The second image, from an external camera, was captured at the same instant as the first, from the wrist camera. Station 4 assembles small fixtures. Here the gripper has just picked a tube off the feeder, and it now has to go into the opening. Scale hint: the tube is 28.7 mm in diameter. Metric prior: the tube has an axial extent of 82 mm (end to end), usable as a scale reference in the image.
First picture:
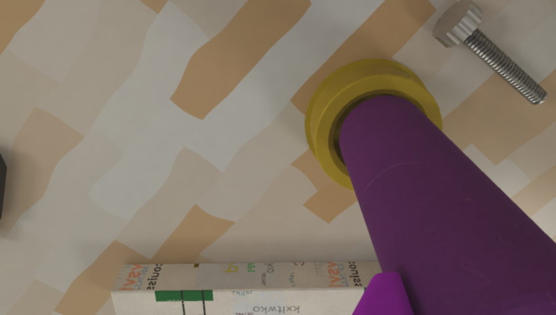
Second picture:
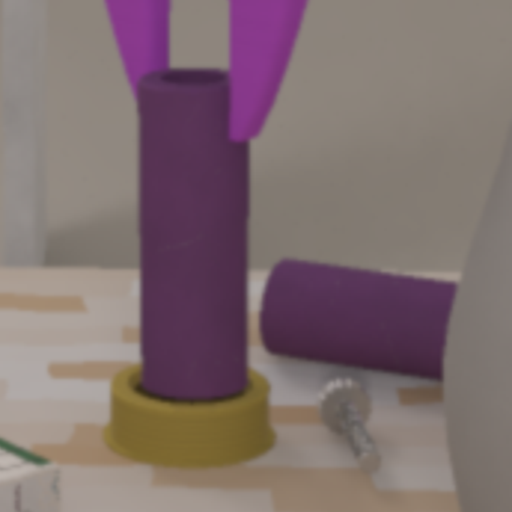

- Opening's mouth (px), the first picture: (378, 138)
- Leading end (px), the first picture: (382, 137)
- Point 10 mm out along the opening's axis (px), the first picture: (387, 151)
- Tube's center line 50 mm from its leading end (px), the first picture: (440, 230)
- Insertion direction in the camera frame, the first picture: [-0.03, -0.43, 0.90]
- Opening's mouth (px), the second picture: (190, 383)
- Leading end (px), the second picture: (194, 381)
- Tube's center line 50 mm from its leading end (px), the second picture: (194, 198)
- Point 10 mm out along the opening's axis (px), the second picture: (191, 347)
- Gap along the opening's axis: 0.6 mm
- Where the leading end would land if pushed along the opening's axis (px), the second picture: (194, 383)
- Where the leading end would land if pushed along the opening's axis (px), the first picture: (382, 136)
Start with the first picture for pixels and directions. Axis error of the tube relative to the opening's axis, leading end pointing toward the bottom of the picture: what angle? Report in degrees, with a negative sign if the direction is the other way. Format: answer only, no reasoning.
0
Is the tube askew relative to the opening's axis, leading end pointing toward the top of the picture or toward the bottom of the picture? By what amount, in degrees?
0 degrees
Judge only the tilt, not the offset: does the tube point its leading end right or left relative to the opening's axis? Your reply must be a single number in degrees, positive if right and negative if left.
2
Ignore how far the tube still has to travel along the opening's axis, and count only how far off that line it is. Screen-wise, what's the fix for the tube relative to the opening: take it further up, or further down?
Take it further down on the screen.
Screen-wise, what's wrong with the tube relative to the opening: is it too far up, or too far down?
It's too far up on the screen.
